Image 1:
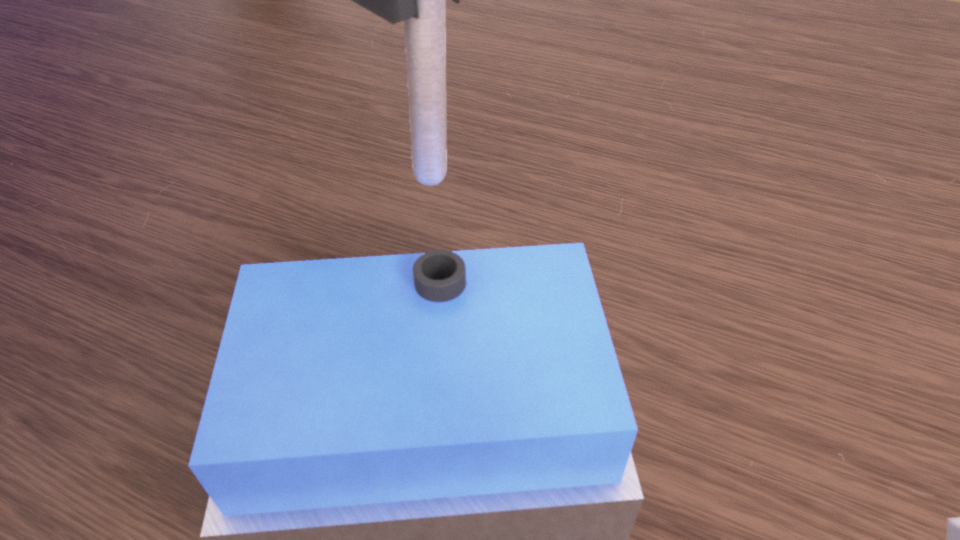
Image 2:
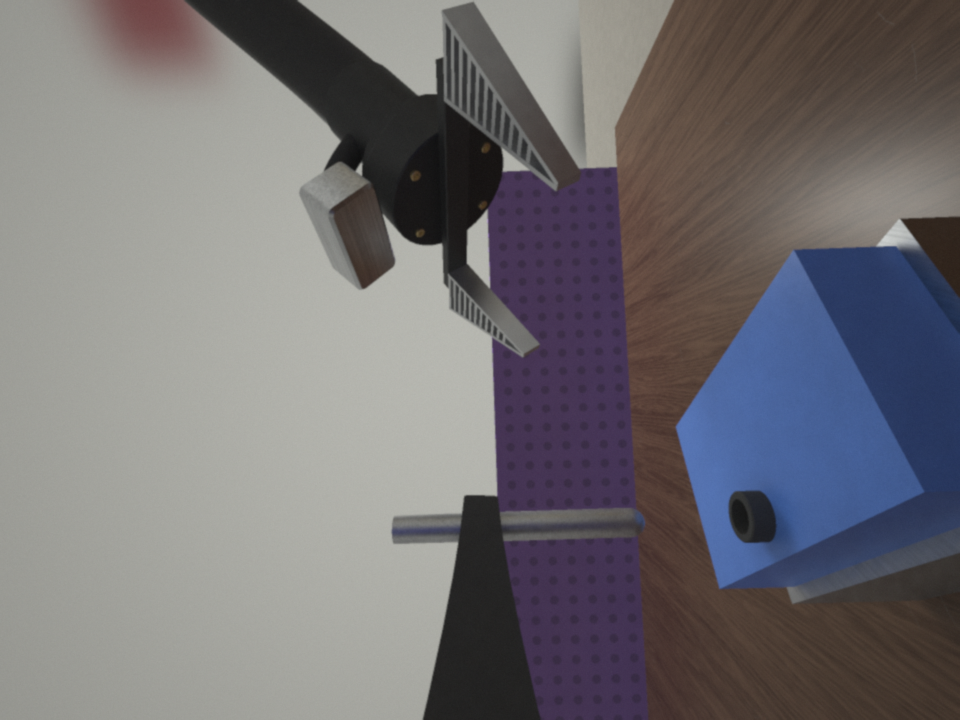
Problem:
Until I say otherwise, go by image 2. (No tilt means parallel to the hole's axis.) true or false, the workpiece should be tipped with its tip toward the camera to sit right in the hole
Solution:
false

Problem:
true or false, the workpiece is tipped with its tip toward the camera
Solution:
true

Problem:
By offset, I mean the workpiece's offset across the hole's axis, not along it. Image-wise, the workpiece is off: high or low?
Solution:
Low

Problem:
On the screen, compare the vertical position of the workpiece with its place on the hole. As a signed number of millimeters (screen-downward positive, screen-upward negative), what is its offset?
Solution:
+0.7 mm

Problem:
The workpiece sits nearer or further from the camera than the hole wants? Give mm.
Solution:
Nearer, 0.8 mm.

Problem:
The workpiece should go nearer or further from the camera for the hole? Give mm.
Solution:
Further, 0.8 mm.

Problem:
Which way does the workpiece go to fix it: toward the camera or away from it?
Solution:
Away from the camera, 0.8 mm.
